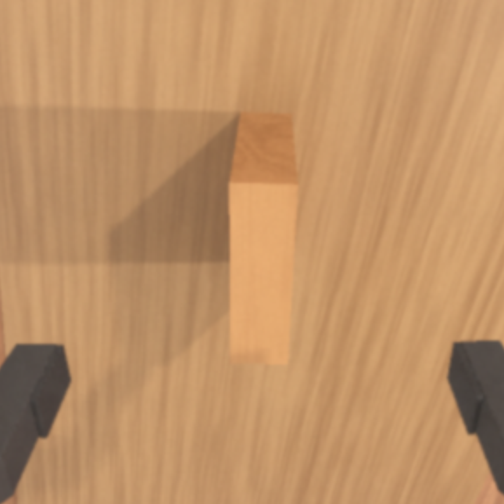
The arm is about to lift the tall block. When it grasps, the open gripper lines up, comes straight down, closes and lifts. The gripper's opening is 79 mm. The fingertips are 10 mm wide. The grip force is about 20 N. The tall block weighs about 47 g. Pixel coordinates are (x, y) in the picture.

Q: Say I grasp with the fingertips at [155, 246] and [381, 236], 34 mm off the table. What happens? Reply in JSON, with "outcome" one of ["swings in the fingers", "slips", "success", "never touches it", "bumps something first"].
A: {"outcome": "success"}
